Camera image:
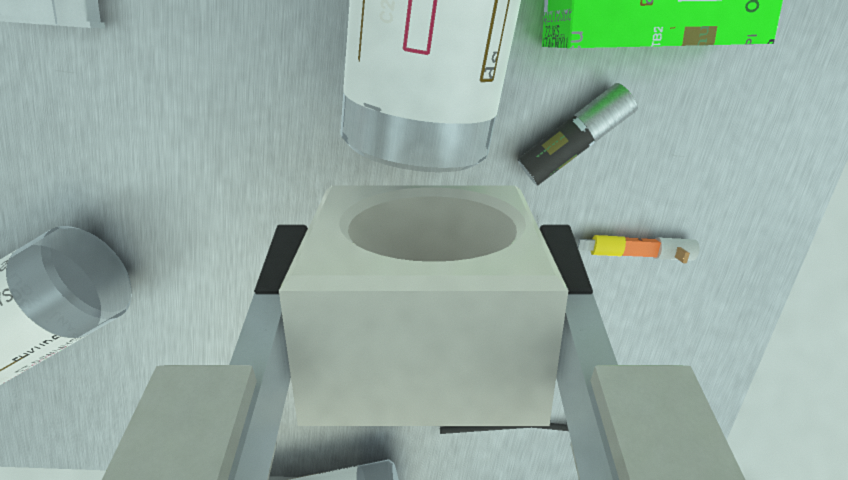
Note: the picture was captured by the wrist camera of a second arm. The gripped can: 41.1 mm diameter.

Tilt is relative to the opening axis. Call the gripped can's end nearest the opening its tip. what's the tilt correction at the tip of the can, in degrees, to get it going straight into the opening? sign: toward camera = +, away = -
+3°

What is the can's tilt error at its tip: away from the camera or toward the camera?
The tip is off by 3° away from the camera.

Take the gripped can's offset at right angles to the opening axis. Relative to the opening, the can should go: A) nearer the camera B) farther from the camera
A

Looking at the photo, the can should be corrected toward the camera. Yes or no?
Yes

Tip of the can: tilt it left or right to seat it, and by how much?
Right by 8°

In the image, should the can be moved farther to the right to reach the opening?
Yes
